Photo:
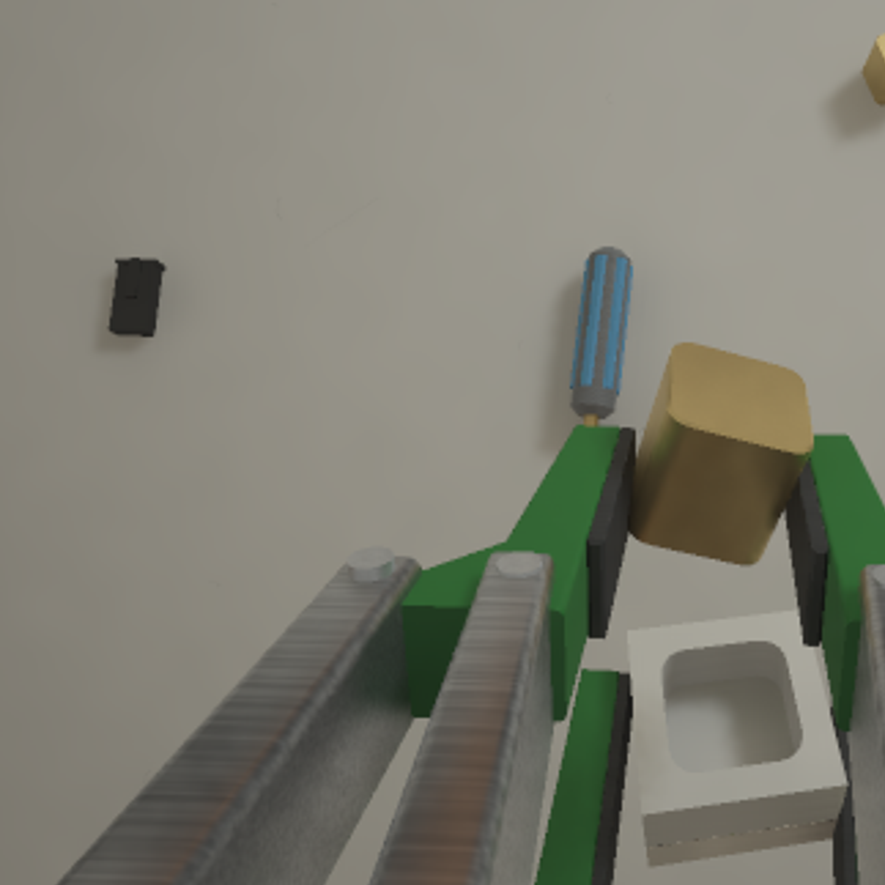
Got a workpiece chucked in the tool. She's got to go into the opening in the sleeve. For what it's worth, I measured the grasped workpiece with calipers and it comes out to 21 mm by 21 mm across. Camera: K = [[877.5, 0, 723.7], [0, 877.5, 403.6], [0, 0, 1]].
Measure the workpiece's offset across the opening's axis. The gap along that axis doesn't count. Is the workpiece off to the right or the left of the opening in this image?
The left
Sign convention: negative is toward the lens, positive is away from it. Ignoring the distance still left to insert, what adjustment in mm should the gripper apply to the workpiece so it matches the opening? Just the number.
-11.4
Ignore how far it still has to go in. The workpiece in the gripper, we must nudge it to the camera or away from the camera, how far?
To the camera, 11.4 mm.
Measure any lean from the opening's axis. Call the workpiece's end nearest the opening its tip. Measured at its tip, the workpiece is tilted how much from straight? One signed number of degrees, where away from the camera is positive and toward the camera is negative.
-9°
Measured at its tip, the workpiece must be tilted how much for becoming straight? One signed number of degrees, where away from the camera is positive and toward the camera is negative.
+9°
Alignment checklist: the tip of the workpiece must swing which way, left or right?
right
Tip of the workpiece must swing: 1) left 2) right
2
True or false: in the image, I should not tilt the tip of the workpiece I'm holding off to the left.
True
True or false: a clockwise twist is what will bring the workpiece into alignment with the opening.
False
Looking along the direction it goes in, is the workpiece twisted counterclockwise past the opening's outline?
No.
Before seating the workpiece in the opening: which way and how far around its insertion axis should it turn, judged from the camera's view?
counterclockwise 10°
